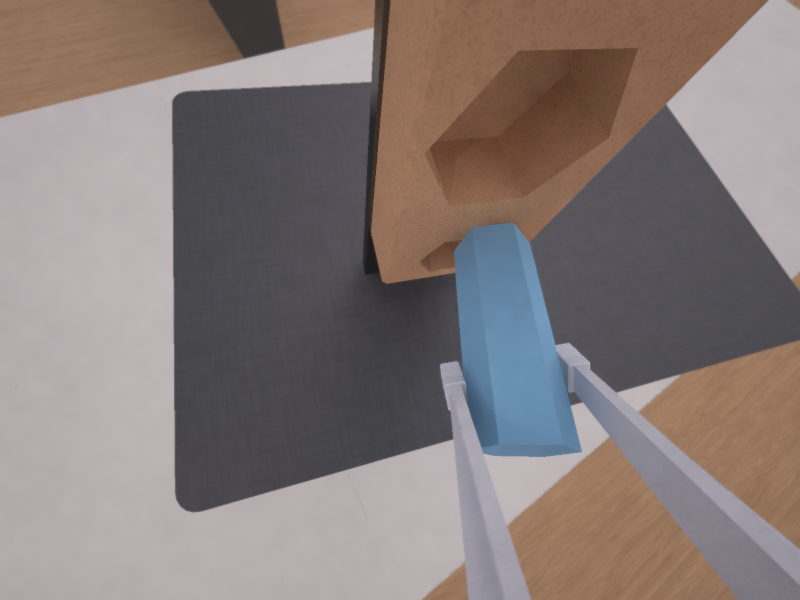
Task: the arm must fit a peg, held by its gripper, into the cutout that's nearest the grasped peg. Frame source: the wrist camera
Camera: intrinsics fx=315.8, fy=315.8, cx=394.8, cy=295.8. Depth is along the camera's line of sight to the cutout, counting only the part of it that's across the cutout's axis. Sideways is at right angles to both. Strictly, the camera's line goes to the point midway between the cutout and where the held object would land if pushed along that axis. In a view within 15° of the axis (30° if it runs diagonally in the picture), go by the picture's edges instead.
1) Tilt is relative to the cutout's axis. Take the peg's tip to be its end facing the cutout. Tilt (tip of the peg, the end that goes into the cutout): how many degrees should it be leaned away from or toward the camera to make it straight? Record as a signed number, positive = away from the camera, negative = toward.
-17°
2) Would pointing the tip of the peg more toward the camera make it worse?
No
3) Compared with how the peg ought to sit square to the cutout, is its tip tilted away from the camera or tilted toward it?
Away from the camera
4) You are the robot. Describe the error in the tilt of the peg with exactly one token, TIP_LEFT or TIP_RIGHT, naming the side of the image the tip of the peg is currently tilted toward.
TIP_RIGHT
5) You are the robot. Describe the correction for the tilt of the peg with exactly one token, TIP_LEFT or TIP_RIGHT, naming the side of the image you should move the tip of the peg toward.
TIP_LEFT
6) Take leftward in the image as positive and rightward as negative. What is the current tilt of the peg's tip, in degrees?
-9°
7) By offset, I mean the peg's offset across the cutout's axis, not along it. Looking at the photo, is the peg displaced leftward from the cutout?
No
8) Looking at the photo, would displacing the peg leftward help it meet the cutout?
Yes
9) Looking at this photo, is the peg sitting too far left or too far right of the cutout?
It's sitting too far right.
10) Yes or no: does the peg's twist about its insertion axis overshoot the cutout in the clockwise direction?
No
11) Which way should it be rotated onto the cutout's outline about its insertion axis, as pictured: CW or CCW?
CW
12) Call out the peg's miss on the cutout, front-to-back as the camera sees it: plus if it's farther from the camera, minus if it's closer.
-10.3 mm
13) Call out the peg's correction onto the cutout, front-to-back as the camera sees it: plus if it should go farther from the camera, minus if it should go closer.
+10.3 mm
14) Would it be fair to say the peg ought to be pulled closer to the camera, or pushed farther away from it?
pushed
